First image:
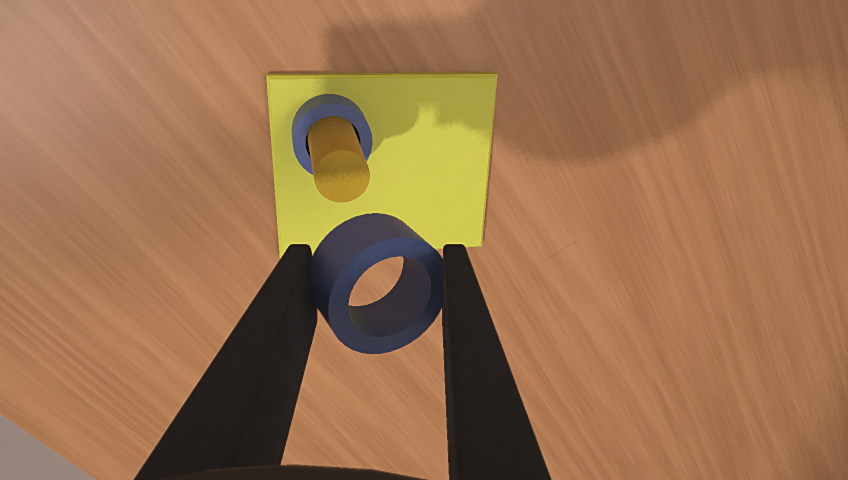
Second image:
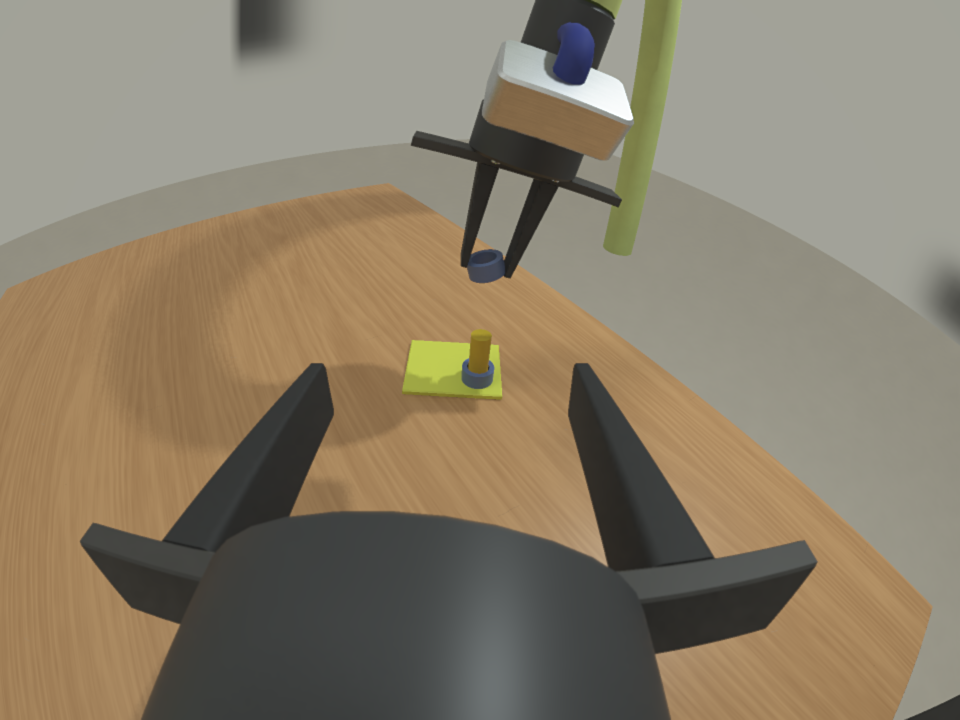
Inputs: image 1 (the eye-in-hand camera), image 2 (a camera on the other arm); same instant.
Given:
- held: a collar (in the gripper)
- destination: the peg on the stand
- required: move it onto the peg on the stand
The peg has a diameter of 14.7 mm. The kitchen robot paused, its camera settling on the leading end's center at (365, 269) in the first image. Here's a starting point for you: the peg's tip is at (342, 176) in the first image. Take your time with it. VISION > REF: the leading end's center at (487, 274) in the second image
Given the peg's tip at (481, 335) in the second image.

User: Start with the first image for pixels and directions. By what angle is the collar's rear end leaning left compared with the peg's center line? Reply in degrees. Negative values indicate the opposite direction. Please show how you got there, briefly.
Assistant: Leading end at (365, 269)
10 mm back along its center line: (386, 292)
If it were straight, that would be at (372, 295)
The difference has a component of 14.3 px right
At about 5.46 px/mm, that's 14.3 / 5.46 = 2.6 mm
Its rear end leans asin(2.6 / 10) = 15° that way, so its leading end points left
Answer: -15
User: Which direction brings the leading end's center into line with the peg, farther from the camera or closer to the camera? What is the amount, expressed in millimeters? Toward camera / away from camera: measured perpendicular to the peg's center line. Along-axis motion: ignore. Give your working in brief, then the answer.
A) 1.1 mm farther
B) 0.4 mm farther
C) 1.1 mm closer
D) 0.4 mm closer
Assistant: The first image: leading end at (365, 269), peg at (342, 176)
The second image: leading end at (487, 274), peg at (481, 335)
Let g be the gap along the axis, d the offset away from the first image's camera, and s the offset to the right in the first image
s ≈ -0.3 mm
In the first image it looks 18.6 mm out along the axis: 0.37 g + 0.93 d = 18.6
In the second image it looks 39.6 mm out along the axis: 0.82 g + 0.55 d - 0.16 s = 39.6
Solving: g = 47.5 mm, d = 1.1 mm
Answer: C
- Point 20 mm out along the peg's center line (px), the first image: (350, 207)
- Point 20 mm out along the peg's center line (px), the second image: (483, 310)
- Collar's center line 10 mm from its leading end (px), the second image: (484, 260)
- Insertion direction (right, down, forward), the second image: [-0.08, 0.78, 0.62]
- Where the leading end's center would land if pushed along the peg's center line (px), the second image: (481, 334)
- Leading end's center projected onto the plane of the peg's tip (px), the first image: (342, 180)
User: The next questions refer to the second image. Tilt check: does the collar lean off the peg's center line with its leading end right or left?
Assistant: Right
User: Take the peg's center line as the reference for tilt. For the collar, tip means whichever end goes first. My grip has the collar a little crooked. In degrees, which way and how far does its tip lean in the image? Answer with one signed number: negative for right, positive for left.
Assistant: -15°
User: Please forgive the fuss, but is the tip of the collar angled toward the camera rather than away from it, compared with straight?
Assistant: No
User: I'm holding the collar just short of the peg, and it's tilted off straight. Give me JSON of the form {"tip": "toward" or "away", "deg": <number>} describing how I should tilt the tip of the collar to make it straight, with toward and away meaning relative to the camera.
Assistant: {"tip": "toward", "deg": 2}
